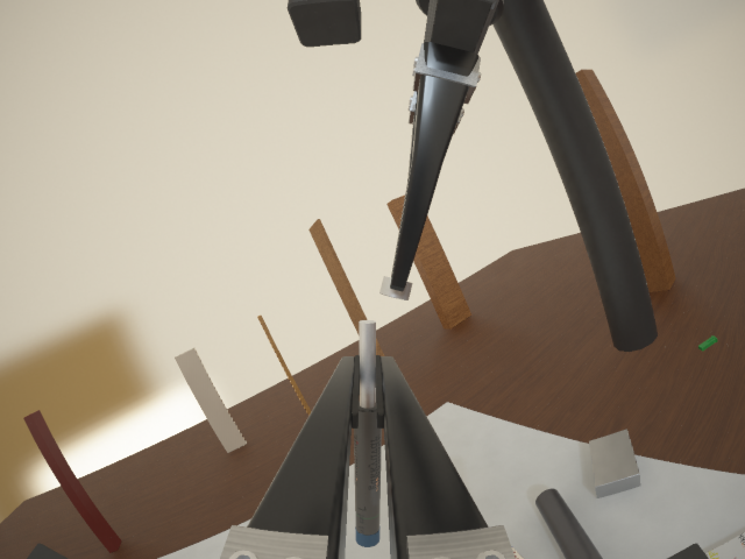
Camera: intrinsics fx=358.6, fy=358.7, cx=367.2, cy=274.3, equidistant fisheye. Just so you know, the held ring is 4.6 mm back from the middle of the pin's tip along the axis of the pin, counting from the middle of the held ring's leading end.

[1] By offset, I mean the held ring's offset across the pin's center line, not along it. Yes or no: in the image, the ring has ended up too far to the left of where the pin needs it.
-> No

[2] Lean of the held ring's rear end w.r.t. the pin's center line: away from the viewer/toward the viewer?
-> Away

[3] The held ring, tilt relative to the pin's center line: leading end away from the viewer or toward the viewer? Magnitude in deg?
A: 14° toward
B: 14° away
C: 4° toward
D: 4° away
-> C

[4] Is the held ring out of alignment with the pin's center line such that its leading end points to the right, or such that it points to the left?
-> Left

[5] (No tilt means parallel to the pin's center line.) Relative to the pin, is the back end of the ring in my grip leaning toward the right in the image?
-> Yes

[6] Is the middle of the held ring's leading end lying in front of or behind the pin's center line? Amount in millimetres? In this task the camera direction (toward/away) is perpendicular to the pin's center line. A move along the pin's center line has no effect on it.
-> Behind, 31.7 mm

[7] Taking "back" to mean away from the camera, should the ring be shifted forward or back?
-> forward

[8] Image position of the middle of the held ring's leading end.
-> [393, 297]

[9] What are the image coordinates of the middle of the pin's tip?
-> [367, 321]

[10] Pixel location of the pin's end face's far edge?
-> [368, 320]

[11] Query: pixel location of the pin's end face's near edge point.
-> [367, 323]

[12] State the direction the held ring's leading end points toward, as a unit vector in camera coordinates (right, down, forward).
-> [-0.24, 0.97, 0.01]

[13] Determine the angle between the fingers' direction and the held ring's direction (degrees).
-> 0°

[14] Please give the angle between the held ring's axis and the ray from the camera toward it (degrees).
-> 87°

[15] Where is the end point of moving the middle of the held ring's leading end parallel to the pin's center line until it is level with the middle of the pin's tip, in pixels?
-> [393, 307]

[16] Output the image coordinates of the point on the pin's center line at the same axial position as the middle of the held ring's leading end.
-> [367, 309]
